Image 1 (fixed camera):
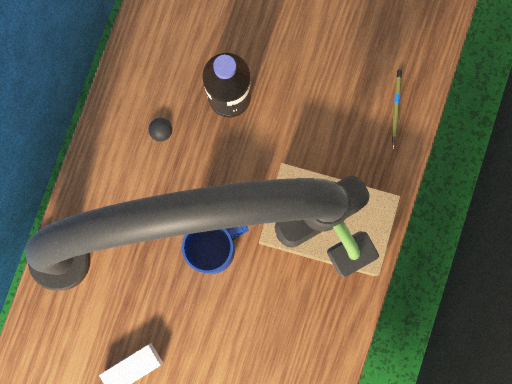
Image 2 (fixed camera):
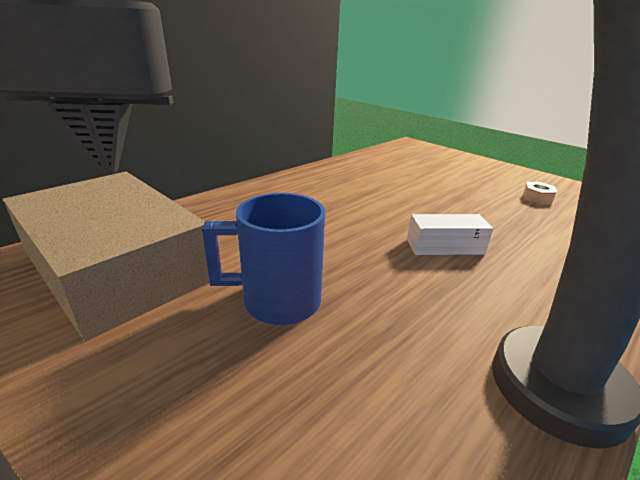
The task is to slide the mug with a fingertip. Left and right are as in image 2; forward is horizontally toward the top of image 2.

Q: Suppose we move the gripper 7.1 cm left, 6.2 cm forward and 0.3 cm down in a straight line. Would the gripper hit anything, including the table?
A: No
